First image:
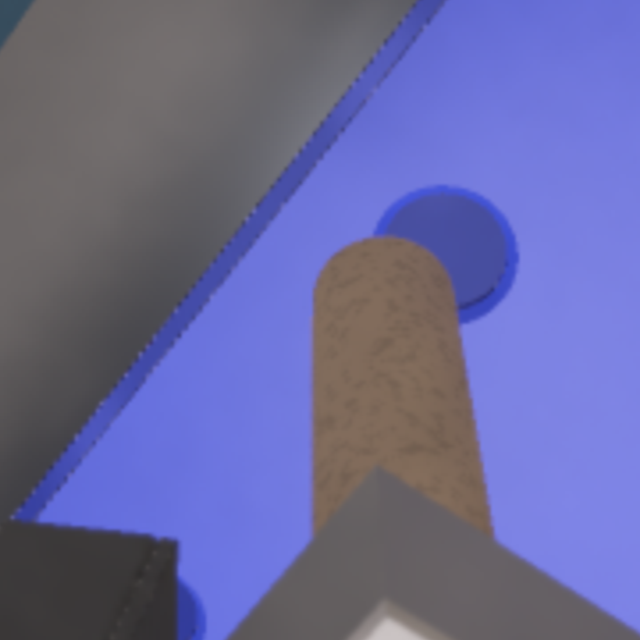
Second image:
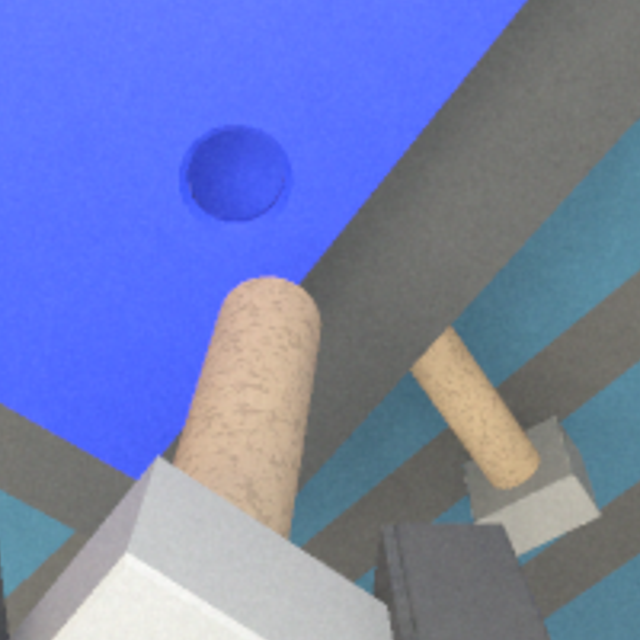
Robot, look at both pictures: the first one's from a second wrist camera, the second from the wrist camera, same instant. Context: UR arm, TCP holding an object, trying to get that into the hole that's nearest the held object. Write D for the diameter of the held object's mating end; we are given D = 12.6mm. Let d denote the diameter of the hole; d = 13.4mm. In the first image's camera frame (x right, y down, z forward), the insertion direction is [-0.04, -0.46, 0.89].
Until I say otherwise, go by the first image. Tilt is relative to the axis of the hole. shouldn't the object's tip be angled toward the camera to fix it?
no

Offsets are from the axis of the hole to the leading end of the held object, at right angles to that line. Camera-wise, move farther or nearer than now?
Farther

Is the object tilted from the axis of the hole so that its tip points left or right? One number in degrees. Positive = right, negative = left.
-6

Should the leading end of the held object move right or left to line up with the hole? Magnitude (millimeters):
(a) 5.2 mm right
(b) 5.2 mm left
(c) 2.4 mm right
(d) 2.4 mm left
a

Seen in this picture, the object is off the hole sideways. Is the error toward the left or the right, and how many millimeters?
Toward the left, 5.2 mm
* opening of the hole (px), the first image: [444, 257]
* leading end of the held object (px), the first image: [383, 302]
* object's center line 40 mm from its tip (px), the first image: [403, 543]
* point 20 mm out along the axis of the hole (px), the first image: [438, 328]
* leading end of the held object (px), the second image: [269, 324]
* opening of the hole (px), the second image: [235, 180]
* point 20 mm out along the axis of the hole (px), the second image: [231, 243]
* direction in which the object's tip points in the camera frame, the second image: [0.15, -0.57, 0.81]
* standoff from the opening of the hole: 29.7 mm
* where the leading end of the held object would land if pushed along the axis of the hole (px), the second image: [270, 222]
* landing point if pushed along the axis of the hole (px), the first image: [400, 197]

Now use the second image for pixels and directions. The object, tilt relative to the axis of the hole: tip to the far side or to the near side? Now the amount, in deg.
far side, 2°

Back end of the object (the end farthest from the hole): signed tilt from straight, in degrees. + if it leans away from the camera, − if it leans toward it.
-2°

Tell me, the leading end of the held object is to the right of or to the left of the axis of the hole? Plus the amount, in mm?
right, 5.0 mm

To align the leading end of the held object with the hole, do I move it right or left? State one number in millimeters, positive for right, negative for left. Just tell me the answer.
-5.0

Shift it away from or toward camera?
Toward

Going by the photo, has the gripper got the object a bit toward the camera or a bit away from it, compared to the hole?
A bit away from the camera, 6.0 mm.
